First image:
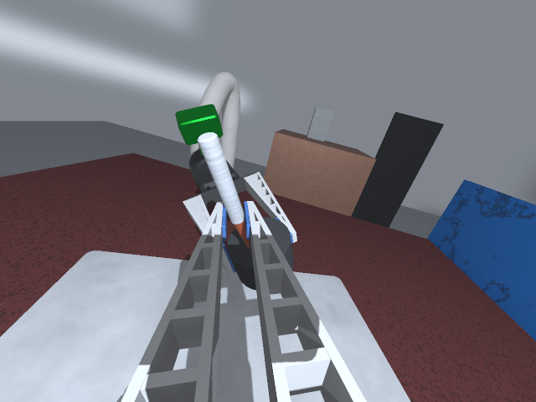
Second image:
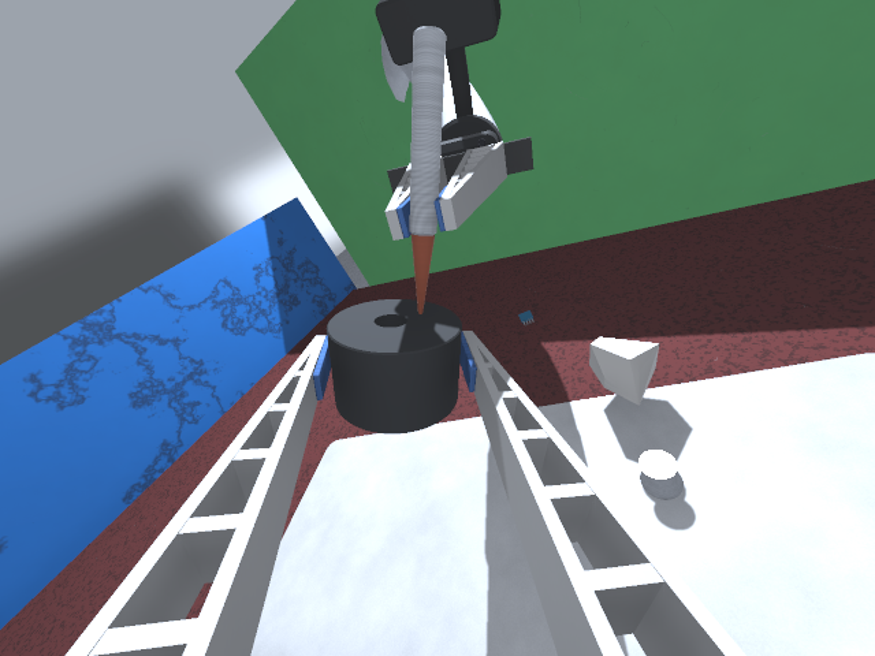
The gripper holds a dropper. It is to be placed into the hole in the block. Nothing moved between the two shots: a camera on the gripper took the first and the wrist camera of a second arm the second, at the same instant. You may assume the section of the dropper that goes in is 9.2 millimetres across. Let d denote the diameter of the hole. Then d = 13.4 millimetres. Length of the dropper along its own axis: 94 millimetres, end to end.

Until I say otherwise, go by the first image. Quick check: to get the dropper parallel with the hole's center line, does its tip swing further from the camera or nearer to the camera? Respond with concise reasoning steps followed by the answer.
Tip at (248, 247)
50 mm back along its center line: (231, 200)
If it were straight, that would be at (232, 197)
The difference has a component of 2.0 px nearer to the camera
At about 0.88 px/mm, that's 2.0 / 0.88 = 2.3 mm
Its back end leans asin(2.3 / 50) = 3° that way, so its tip points further from the camera
Final answer: Nearer
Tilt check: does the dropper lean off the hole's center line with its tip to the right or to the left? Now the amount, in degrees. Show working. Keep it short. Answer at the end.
Tip at (248, 247)
50 mm back along its center line: (231, 200)
If it were straight, that would be at (232, 197)
The difference has a component of 1.9 px to the left
At about 1.57 px/mm, that's 1.9 / 1.57 = 1.2 mm
Its back end leans asin(1.2 / 50) = 1° that way, so its tip points to the right
Final answer: 1 degree right
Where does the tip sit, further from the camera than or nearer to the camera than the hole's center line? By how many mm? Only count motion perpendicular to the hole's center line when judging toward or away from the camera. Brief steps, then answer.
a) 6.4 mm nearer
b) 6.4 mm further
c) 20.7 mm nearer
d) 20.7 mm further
The first image: tip at (248, 247), hole at (260, 238)
The second image: tip at (420, 313), hole at (390, 320)
Let g be the gap along the axis, d the offset away from the first image's camera, and s the offset to the right in the first image
s ≈ -11.2 mm
In the first image it looks -4.3 mm out along the axis: 0.69 g + 0.73 d + 0.03 s = -4.3
In the second image it looks 2.6 mm out along the axis: 0.92 g - 0.39 d + 0.08 s = 2.6
Solving: g = 1.1 mm, d = -6.4 mm
Final answer: a
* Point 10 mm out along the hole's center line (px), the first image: (258, 230)
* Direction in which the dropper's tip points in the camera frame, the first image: [0.17, 0.75, 0.64]
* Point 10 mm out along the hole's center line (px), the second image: (390, 297)
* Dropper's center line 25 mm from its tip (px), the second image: (422, 252)
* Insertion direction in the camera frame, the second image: [-0.02, 0.91, 0.42]
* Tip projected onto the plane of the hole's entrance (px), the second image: (420, 315)
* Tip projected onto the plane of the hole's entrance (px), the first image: (249, 248)
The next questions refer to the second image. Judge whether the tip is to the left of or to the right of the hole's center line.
Right
